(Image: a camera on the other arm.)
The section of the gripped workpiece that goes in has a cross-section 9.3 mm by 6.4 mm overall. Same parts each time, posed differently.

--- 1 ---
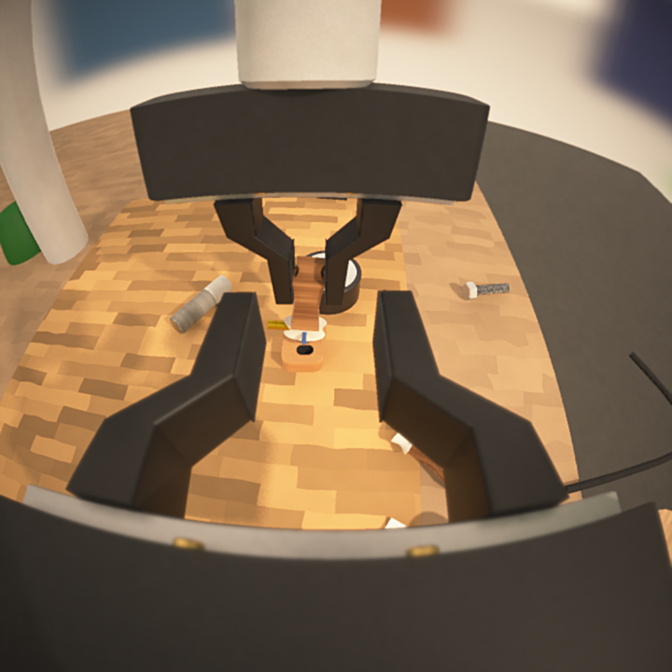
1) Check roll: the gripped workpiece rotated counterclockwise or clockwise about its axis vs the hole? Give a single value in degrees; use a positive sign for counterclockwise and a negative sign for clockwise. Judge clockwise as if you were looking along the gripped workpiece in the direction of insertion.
-1
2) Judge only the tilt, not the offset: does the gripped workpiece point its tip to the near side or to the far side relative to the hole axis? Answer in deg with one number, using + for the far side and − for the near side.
0
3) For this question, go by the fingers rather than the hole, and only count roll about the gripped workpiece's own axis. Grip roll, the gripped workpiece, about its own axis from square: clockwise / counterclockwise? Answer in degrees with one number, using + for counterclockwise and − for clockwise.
0
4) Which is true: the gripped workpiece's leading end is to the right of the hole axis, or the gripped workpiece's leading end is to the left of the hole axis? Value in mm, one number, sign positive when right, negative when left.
-0.3
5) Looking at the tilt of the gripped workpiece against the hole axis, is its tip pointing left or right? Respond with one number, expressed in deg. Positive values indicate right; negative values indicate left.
-5

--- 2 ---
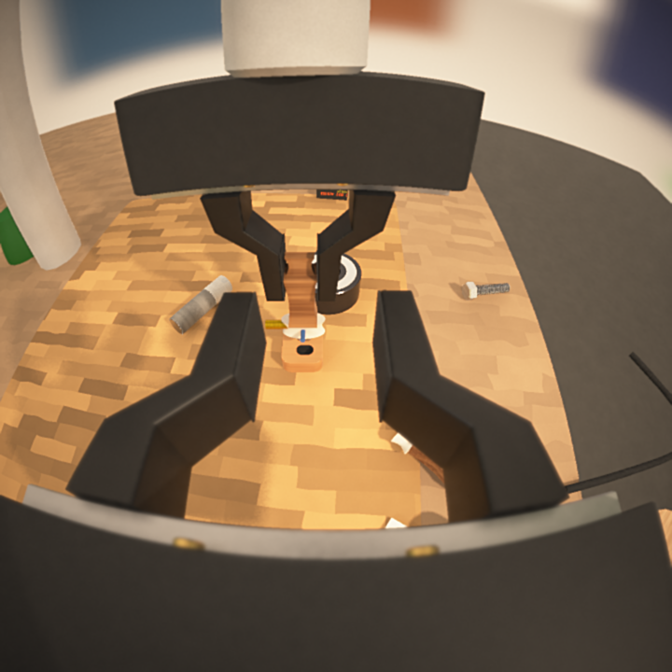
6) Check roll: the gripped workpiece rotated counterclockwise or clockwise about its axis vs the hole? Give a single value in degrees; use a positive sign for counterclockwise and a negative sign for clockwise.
0
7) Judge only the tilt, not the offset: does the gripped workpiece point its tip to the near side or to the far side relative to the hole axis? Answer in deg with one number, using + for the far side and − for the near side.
0
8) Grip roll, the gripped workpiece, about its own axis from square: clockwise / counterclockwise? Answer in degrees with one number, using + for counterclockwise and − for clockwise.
0
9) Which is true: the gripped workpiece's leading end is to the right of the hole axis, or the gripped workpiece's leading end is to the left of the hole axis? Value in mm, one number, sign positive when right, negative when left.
0.0
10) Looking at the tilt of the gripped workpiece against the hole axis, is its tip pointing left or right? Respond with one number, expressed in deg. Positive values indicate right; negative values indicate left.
0

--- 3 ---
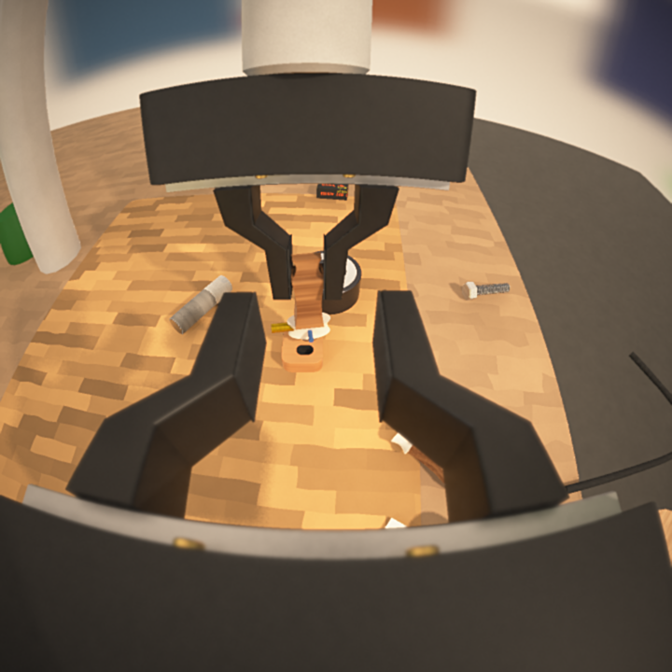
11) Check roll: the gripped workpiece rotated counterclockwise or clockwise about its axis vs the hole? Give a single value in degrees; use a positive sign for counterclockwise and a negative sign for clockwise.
7
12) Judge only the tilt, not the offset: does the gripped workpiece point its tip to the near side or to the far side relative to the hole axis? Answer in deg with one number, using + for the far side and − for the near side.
0
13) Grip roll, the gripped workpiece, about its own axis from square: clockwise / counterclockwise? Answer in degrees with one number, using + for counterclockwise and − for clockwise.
7
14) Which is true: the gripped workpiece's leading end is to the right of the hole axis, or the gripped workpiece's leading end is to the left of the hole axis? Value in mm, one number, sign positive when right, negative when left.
3.0
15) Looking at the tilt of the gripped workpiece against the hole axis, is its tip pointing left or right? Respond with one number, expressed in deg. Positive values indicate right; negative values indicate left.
0
